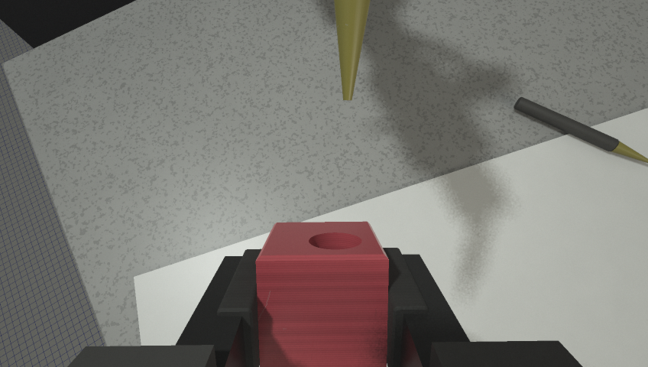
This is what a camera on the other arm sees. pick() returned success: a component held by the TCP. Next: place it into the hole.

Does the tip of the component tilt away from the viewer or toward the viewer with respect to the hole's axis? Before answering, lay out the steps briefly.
Tip at (347, 100)
10 mm back along its center line: (349, 51)
If it were straight, that would be at (347, 52)
The difference has a component of 0.8 px toward the viewer
At about 1.09 px/mm, that's 0.8 / 1.09 = 0.7 mm
Its tail end leans asin(0.7 / 10) = 4° that way, so its tip points away from the viewer
Answer: away
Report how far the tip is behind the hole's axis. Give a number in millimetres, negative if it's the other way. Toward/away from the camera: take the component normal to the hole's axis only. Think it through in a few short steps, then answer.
Tip at (347, 100), hole at (335, 240)
Gap along the axis ≈ 33.0 mm
Pushed straight in, it lands at (347, 245)
Its miss has a component of 4.8 px toward the viewer
Scale that way ≈ 1.36 px/mm
Offset = 4.8 / 1.36 = 3.5 mm
Answer: -3.5
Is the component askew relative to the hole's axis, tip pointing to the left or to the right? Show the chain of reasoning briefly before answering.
Tip at (347, 100)
10 mm back along its center line: (349, 51)
If it were straight, that would be at (347, 52)
The difference has a component of 2.0 px to the right
At about 4.7 px/mm, that's 2.0 / 4.7 = 0.4 mm
Its tail end leans asin(0.4 / 10) = 2° that way, so its tip points to the left
Answer: left
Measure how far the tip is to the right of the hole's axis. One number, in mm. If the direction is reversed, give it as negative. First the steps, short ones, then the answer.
Tip at (347, 100), hole at (335, 240)
Gap along the axis ≈ 33.0 mm
Pushed straight in, it lands at (347, 245)
Its miss has a component of 11.9 px to the right
Scale that way ≈ 4.19 px/mm
Offset = 11.9 / 4.19 = 2.8 mm
Answer: 2.8
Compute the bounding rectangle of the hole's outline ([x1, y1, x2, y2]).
[308, 232, 361, 249]
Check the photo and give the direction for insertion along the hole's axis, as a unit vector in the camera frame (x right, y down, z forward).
[0.01, 0.99, 0.15]
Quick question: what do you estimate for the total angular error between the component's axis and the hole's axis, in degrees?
5°
